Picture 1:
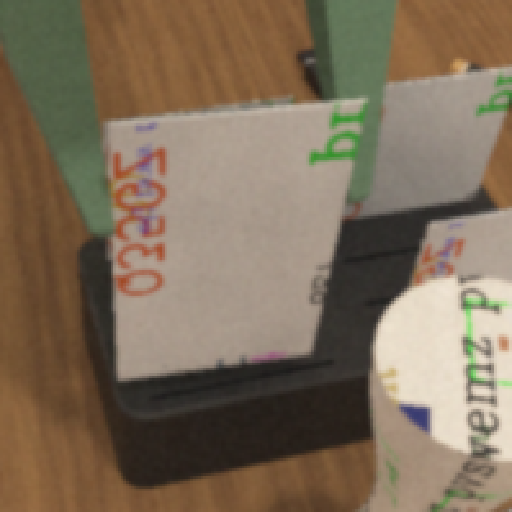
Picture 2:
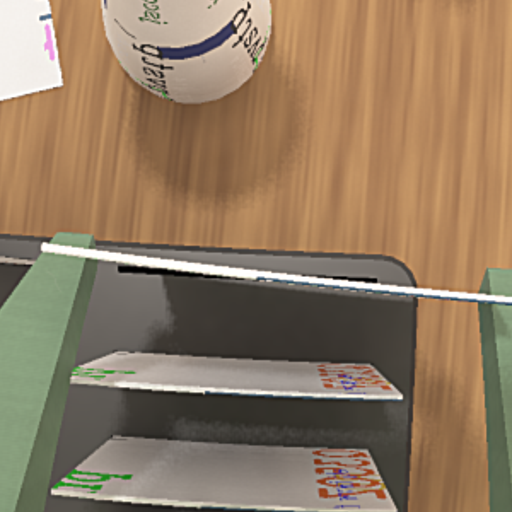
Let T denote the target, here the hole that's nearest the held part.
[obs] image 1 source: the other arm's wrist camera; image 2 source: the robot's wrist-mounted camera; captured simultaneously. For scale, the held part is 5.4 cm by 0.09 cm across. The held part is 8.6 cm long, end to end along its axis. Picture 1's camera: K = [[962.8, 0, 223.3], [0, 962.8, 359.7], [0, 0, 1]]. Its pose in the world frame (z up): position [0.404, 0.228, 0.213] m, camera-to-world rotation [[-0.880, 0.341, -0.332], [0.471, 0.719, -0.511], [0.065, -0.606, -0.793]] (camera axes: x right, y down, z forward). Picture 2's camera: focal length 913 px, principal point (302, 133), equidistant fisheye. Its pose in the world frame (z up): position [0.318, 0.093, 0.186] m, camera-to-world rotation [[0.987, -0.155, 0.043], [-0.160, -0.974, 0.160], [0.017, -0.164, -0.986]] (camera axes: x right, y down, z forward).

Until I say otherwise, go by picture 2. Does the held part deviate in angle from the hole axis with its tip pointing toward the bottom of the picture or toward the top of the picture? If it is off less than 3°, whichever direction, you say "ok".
ok

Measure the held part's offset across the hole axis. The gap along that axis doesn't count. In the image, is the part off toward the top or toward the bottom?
Bottom

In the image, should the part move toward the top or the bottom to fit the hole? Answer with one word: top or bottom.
top

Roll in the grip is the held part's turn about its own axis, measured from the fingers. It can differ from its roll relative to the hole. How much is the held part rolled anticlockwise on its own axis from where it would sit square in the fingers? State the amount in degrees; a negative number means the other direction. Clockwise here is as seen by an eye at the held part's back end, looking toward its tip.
-2

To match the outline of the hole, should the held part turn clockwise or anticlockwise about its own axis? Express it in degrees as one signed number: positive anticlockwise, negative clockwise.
+4

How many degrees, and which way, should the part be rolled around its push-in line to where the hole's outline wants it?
4° counterclockwise.

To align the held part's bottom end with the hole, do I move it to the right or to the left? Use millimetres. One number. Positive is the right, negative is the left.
-8.6

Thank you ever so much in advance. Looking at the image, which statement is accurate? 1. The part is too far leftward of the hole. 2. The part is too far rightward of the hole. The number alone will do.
2
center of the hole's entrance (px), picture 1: (244, 379)
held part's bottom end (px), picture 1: (216, 366)
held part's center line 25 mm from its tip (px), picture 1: (221, 306)
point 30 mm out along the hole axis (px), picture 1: (253, 311)
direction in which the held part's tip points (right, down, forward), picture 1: [-0.06, 0.61, 0.79]
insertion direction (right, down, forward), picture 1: [-0.06, 0.61, 0.79]
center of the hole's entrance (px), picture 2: (246, 276)
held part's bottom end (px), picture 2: (287, 281)
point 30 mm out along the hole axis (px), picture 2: (239, 274)
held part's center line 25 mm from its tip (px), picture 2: (287, 280)
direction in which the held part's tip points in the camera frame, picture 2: [-0.02, 0.16, 0.99]
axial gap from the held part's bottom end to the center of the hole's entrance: 8.3 mm
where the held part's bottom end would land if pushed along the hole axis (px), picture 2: (287, 281)
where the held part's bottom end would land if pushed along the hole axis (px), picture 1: (214, 383)
